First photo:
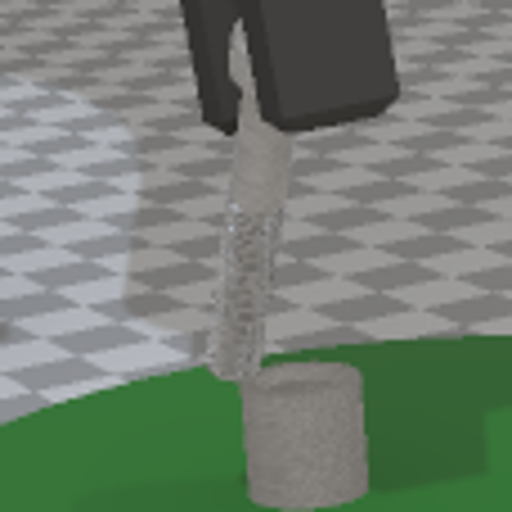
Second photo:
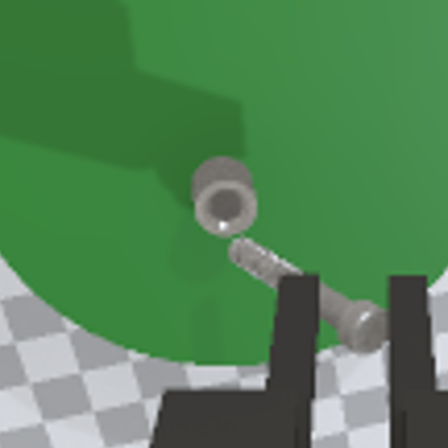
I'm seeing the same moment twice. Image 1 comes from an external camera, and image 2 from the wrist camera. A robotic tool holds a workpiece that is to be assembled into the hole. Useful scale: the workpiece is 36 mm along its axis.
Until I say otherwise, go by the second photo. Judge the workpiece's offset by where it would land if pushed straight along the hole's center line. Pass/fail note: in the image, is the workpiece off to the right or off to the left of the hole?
Off to the right
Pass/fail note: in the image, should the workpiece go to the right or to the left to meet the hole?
To the left
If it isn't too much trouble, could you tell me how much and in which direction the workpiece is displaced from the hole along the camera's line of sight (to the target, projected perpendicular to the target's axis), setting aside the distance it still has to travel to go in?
6.8 mm away from the camera
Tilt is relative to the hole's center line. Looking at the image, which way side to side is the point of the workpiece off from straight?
Left
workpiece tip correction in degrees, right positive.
28
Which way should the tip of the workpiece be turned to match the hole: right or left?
Right
